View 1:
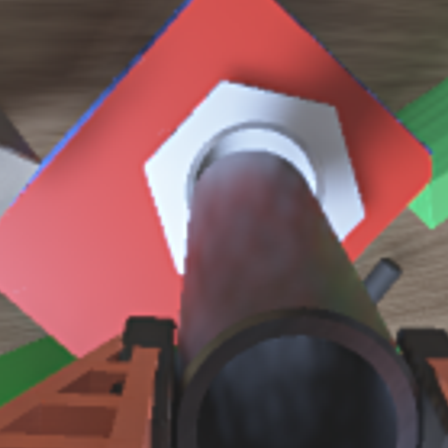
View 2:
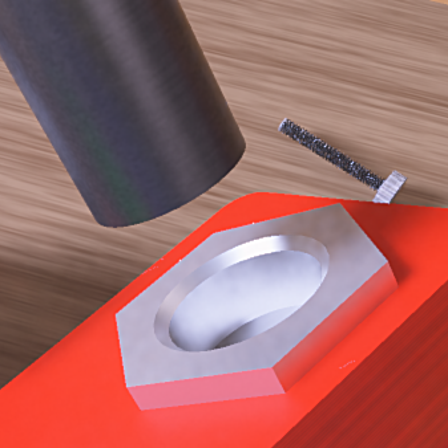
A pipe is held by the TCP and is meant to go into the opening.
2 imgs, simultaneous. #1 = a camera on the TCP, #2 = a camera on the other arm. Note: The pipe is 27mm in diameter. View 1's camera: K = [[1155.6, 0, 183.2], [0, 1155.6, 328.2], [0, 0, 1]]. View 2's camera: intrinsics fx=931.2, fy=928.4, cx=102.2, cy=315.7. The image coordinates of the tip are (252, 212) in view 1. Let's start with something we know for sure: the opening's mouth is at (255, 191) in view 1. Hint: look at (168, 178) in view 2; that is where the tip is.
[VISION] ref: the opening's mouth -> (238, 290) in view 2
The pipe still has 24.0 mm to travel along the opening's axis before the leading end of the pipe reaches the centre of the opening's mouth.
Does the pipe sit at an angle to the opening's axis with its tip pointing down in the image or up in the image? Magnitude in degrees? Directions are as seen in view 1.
0°
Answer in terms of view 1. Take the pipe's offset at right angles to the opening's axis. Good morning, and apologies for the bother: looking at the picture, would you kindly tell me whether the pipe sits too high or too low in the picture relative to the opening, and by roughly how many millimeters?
Too low, by 0.6 mm
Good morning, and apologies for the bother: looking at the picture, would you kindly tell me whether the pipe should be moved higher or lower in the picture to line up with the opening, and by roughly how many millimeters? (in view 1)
Higher, by 0.6 mm
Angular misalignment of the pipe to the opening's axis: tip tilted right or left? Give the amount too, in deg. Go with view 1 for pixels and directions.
0°
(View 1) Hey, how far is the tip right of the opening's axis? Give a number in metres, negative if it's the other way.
-0.0016
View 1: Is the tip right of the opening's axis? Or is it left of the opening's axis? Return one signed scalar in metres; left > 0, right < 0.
+0.0016
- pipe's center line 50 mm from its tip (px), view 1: (262, 264)
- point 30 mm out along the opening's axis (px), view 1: (260, 214)
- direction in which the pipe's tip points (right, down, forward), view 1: [0.02, -0.28, 0.96]
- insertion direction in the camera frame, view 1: [0.02, -0.28, 0.96]
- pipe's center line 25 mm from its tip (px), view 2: (94, 39)
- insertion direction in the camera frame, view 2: [0.47, 0.77, 0.42]
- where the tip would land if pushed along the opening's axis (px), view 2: (229, 295)
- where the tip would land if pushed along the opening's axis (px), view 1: (248, 194)
